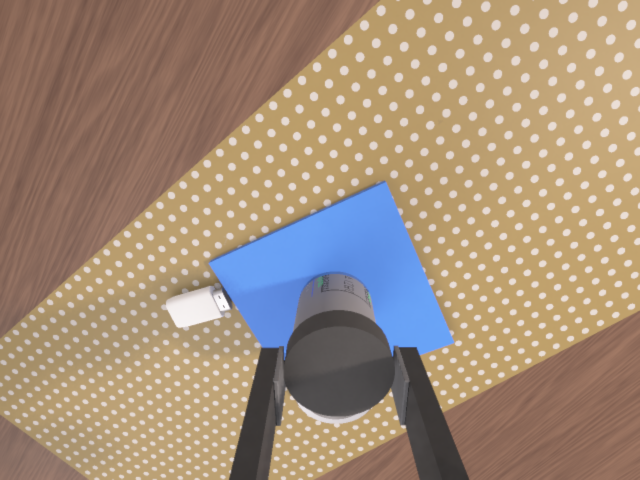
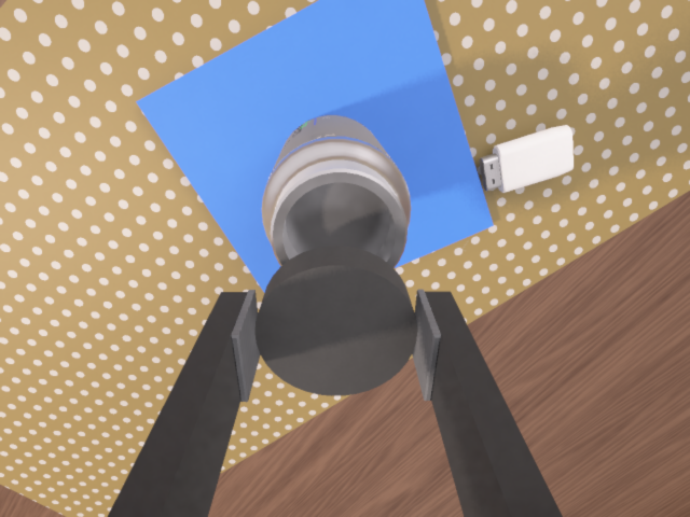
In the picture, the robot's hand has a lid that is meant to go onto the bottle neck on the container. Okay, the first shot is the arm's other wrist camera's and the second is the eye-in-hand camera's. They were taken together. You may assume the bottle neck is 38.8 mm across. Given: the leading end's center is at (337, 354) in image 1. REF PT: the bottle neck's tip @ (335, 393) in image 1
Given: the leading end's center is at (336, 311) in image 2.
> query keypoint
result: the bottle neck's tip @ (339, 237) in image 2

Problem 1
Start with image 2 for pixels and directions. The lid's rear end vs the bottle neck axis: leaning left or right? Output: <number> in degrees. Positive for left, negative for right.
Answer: 2
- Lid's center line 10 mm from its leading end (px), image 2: (336, 332)
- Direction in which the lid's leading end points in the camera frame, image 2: [-0.02, -0.45, 0.89]
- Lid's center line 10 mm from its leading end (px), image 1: (338, 370)
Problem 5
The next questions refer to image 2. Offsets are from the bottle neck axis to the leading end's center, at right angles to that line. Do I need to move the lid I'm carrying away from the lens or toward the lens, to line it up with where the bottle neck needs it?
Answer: I need to move it toward the lens.
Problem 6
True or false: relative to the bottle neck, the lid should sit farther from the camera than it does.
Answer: False
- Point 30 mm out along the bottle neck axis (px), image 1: (335, 452)
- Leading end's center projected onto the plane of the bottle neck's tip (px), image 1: (337, 351)
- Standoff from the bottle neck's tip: 0.24 cm
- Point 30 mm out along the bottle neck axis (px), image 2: (345, 294)
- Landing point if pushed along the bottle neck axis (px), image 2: (336, 307)
